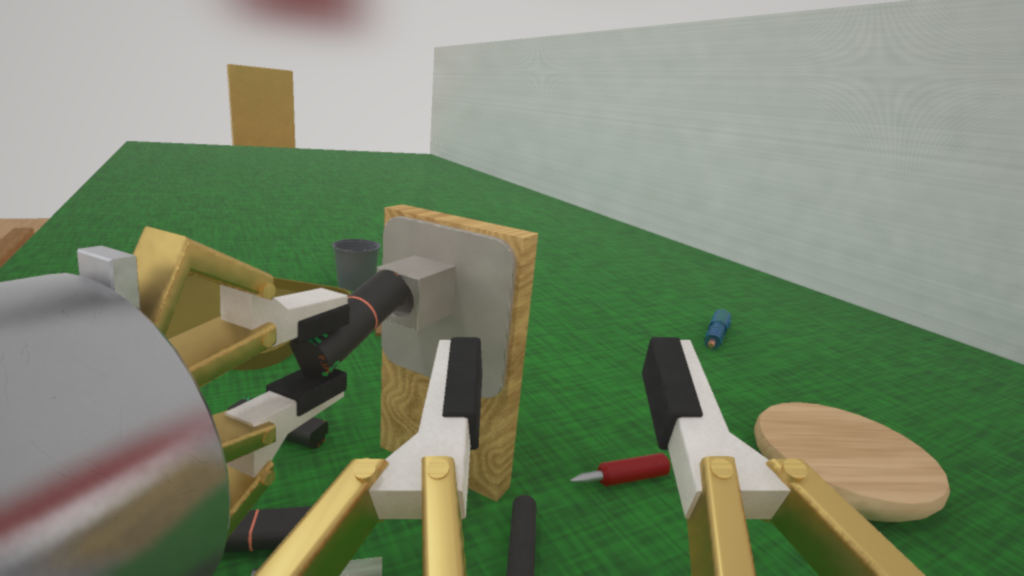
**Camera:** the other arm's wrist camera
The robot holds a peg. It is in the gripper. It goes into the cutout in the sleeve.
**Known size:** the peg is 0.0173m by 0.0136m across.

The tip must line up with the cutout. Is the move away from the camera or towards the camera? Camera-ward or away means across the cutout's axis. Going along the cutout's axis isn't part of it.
away
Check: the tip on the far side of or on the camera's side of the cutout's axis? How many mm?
2.9 mm to the camera's side
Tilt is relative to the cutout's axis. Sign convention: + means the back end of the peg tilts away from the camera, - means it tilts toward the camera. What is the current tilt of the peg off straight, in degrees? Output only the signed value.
-6
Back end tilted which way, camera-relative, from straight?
Toward the camera.
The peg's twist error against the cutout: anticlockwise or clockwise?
The twist error is anticlockwise.
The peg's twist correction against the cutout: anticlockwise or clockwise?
The twist correction is clockwise.
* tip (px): (390, 287)
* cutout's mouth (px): (396, 298)
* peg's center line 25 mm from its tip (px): (359, 314)
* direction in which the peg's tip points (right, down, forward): [0.30, -0.44, 0.85]
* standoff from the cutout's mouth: 4.2 mm
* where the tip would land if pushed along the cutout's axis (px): (396, 285)
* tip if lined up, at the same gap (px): (390, 301)
